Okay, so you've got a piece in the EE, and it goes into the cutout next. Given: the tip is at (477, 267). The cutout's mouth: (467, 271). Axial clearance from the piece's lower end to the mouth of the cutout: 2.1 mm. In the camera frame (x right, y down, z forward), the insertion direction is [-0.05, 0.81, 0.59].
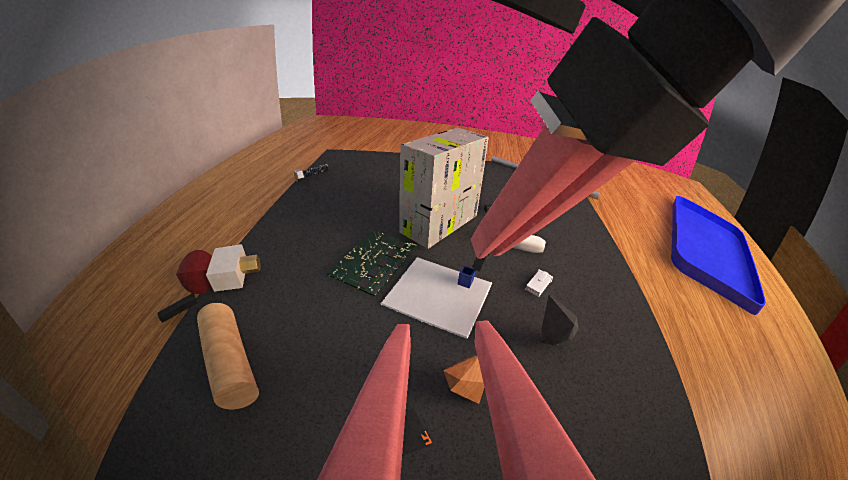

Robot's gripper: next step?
Swing the piece's top 9° left, pivoting on its tip. Turn it 15° counterclockwise, as seen from its top. Shift the piece 7.1 mm left and 4.2 mm towards the camera. Then slide it straight in.

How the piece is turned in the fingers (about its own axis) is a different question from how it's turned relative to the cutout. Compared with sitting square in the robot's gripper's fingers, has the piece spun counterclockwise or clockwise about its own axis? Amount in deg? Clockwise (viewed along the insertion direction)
Unclear from this view: somewhere between 1° counterclockwise and 39° counterclockwise. I'd look again from closer, or from another side.
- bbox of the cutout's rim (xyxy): [461, 266, 473, 275]
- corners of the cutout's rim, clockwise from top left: (464, 266), (473, 269), (470, 275), (461, 272)
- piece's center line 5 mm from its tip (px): (479, 262)
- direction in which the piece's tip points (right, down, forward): [-0.20, 0.77, 0.61]
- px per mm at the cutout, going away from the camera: 0.9
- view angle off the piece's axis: 50°
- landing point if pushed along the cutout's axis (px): (477, 269)
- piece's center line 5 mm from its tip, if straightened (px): (478, 262)
